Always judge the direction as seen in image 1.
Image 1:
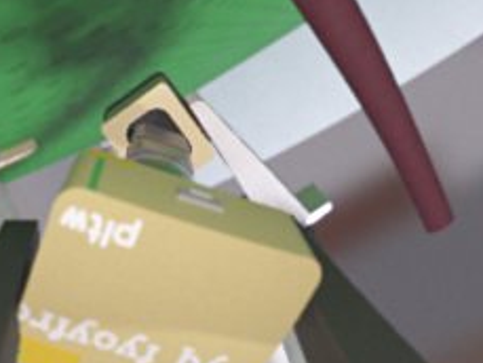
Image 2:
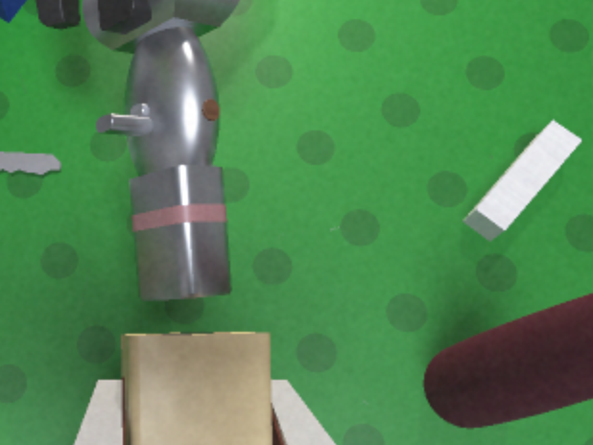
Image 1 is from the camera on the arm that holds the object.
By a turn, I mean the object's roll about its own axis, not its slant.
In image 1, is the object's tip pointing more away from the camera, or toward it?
away
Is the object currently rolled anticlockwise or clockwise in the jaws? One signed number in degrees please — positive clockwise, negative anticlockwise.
19
